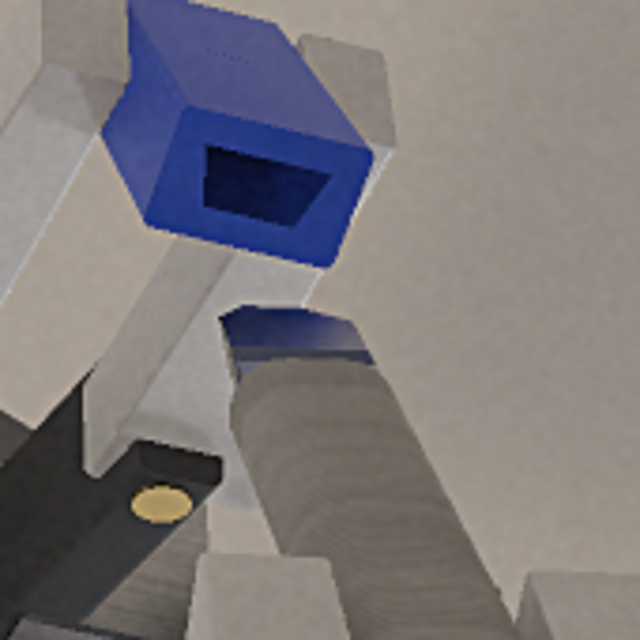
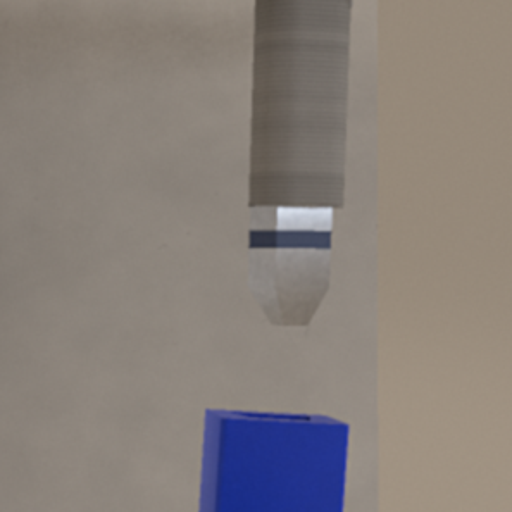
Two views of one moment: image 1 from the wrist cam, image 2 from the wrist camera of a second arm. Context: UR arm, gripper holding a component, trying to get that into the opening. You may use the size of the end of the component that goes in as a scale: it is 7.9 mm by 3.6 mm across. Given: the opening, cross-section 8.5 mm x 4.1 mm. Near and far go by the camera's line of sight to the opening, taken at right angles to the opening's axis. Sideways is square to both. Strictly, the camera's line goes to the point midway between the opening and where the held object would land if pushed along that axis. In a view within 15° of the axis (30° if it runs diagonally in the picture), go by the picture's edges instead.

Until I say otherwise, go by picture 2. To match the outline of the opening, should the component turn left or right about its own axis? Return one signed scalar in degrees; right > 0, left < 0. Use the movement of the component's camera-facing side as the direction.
-13.1

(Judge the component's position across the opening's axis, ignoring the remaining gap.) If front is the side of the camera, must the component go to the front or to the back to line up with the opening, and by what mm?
To the back, 4 mm.

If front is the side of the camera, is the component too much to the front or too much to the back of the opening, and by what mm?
Too much to the front, 4 mm.

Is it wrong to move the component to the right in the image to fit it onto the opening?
Yes

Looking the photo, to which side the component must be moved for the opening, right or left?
Left

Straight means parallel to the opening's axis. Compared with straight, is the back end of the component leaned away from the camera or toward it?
Toward the camera

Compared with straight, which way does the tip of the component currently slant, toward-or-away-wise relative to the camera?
Away from the camera
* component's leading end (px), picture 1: (268, 318)
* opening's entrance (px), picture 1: (258, 188)
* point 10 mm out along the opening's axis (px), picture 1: (299, 254)
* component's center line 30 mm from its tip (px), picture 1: (391, 586)
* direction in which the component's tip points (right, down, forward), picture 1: [0.01, -0.36, 0.93]
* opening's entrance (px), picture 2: (275, 416)
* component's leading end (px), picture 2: (291, 325)
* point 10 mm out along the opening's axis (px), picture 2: (281, 319)
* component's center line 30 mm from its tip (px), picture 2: (302, 17)
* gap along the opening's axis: 10 mm
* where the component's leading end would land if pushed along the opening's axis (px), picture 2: (285, 421)
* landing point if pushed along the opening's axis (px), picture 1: (231, 252)

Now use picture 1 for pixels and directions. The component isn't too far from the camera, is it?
Yes, it is.

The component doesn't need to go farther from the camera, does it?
No, it doesn't.
